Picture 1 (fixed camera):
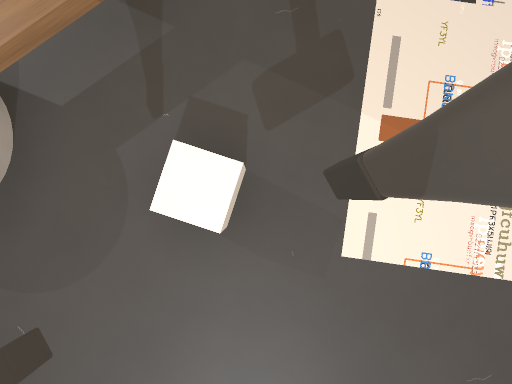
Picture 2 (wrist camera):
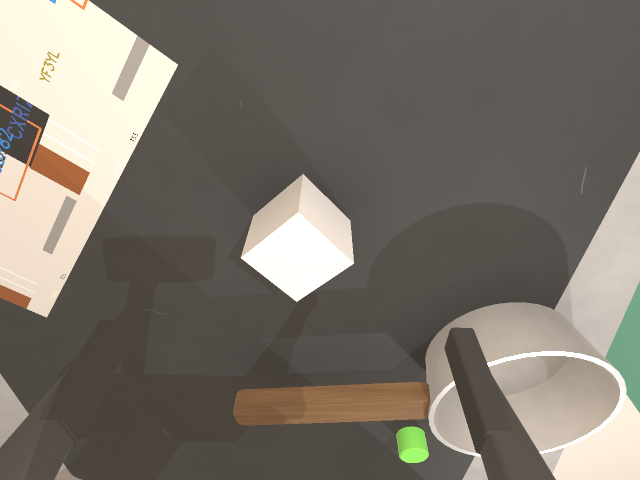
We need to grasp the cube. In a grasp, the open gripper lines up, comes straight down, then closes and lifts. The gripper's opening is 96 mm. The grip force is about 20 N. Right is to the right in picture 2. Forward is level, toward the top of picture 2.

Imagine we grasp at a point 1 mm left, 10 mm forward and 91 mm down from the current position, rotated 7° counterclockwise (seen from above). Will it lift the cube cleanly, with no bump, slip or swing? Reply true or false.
false
